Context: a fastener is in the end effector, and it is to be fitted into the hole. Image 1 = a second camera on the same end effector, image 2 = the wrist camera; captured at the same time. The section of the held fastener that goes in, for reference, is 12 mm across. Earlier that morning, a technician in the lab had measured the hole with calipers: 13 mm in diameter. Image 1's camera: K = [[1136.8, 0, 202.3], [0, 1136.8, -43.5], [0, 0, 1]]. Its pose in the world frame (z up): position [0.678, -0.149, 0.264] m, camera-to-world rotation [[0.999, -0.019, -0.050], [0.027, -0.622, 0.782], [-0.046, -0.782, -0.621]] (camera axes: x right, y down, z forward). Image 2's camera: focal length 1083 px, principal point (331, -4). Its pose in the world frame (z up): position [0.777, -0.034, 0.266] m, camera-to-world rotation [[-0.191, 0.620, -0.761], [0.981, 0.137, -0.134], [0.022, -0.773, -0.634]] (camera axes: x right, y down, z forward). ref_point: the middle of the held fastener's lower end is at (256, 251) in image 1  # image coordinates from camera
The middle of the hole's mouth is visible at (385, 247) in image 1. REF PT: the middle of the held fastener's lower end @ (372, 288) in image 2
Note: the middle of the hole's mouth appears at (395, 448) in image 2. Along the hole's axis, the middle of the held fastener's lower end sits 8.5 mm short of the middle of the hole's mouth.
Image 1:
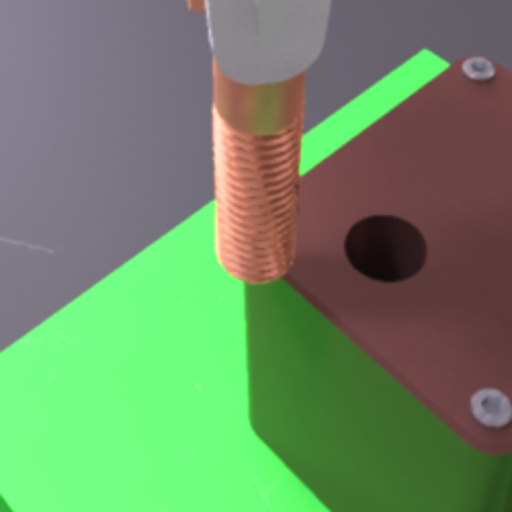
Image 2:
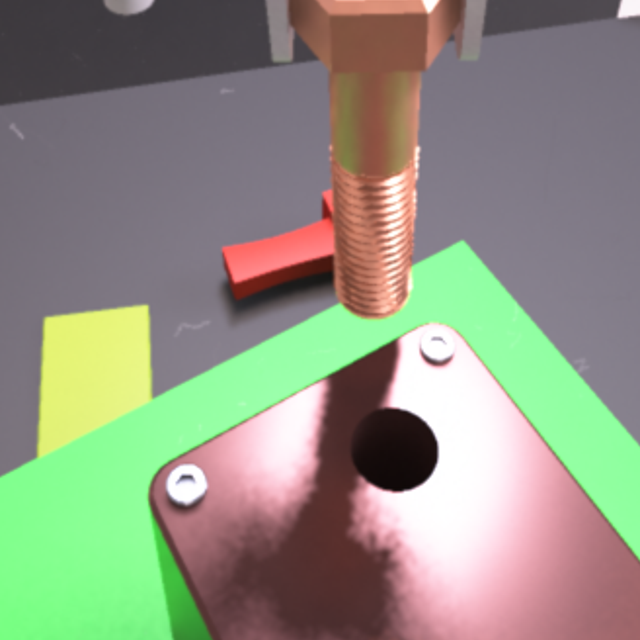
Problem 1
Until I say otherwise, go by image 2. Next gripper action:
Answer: Tilt the fastener's top 2° right, pivoting on its bottom. Shift the fastener 0.006 m right and 0.021 m closer to the camera. Then push it straight in.

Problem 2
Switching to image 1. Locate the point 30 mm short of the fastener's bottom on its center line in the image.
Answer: (258, 116)

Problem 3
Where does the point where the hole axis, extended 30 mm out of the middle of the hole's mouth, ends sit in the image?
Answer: (397, 114)

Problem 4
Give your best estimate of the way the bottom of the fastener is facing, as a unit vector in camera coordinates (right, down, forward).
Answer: [0.02, 0.76, 0.65]

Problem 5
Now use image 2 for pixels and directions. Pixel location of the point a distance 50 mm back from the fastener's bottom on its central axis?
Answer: (374, 53)

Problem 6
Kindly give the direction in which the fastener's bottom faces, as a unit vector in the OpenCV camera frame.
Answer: [0.02, 0.76, 0.65]

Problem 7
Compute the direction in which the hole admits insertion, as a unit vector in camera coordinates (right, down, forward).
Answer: [-0.02, 0.77, 0.63]

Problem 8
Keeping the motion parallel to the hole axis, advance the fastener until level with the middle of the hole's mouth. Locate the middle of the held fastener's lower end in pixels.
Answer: (370, 320)

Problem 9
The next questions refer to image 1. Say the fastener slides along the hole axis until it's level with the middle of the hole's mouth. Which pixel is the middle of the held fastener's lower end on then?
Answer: (257, 285)

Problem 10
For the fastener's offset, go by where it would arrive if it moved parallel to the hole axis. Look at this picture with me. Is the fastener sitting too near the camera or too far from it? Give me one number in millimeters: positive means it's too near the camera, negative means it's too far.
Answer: +9 mm

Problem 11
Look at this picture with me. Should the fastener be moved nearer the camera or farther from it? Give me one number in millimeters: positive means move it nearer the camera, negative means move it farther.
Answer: -9 mm

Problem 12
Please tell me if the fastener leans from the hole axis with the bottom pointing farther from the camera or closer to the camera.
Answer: Farther

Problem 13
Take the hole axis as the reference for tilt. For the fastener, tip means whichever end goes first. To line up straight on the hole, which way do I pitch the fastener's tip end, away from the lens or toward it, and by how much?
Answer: Toward the lens, 2°

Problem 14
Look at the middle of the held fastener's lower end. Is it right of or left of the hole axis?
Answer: Left

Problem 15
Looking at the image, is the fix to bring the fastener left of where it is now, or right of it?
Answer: The fix is to bring it right.
